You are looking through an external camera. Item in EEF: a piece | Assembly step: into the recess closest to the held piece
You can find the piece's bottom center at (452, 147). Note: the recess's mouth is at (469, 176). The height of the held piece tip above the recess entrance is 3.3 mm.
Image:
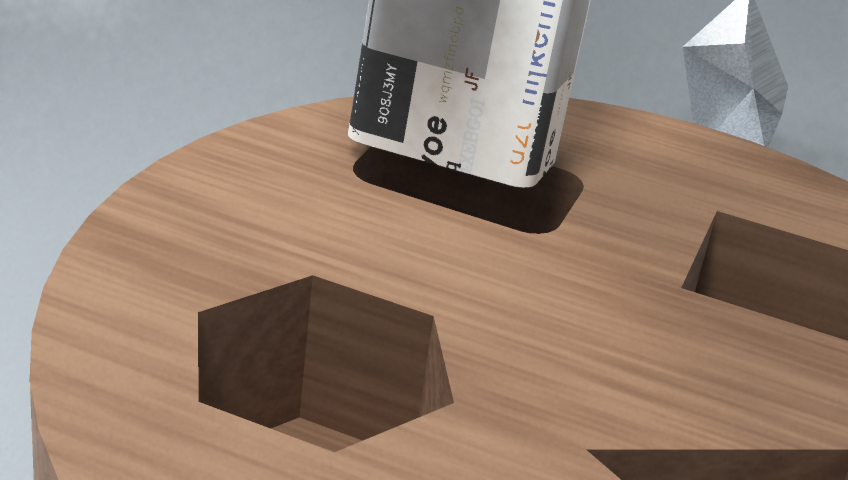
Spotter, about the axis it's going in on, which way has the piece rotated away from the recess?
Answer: Counterclockwise
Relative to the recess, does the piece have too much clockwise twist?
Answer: No.
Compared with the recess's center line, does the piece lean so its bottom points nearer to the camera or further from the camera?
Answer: Nearer
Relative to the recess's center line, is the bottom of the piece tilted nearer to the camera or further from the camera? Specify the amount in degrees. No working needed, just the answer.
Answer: Nearer, 9 deg
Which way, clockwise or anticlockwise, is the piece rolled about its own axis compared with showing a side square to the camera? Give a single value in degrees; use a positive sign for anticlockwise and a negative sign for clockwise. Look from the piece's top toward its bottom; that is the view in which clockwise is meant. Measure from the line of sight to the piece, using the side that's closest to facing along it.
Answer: -14
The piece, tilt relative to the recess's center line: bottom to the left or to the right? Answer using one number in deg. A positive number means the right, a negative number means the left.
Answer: -2
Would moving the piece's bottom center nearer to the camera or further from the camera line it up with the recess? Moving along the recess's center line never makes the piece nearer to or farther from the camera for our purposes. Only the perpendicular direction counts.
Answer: Nearer
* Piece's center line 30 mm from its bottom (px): (479, 5)
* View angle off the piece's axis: 71 deg
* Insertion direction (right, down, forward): [-0.12, 0.83, 0.54]
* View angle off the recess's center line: 60 deg
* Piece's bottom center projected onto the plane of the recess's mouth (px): (450, 161)
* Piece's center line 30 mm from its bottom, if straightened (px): (472, 12)
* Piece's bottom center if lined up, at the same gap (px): (471, 162)
